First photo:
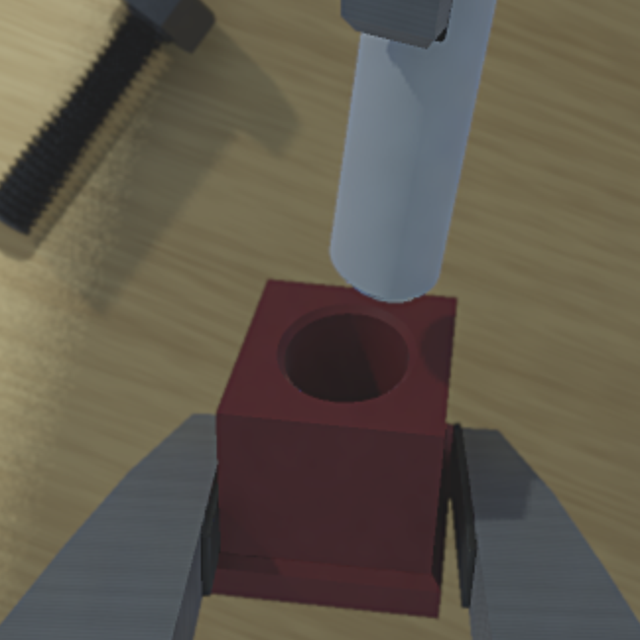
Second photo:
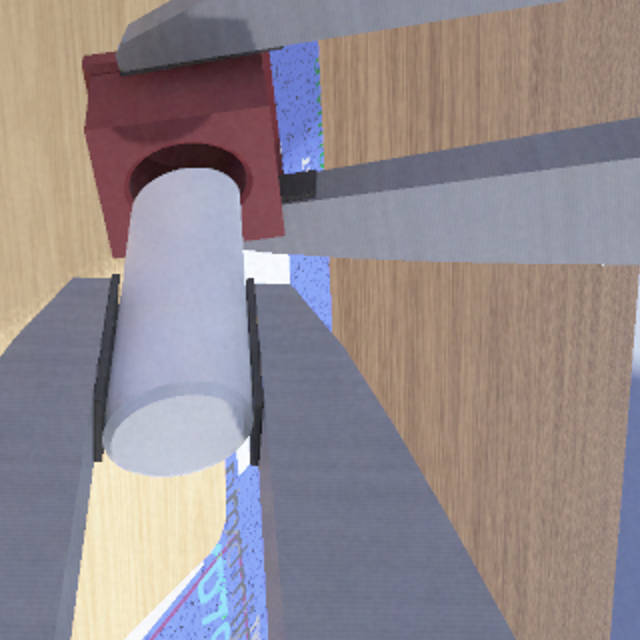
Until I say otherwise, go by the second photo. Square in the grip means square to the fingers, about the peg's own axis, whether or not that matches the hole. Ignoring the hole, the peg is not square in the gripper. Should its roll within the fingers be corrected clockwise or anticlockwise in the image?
Clockwise
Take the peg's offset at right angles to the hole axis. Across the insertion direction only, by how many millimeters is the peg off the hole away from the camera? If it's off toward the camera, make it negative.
-4 mm
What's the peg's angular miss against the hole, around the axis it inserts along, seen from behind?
12 degrees counterclockwise
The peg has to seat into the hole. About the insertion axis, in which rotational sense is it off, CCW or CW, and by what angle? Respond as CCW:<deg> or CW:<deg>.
CCW:12
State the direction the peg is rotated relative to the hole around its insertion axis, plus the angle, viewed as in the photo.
counterclockwise, 12°
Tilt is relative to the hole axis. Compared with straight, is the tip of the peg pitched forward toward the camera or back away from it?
The tip is pitched back away from the camera.
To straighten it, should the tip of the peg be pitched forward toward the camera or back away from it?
The tip should be pitched forward toward the camera.
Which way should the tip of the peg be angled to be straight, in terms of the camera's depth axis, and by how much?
Toward the camera, 6°
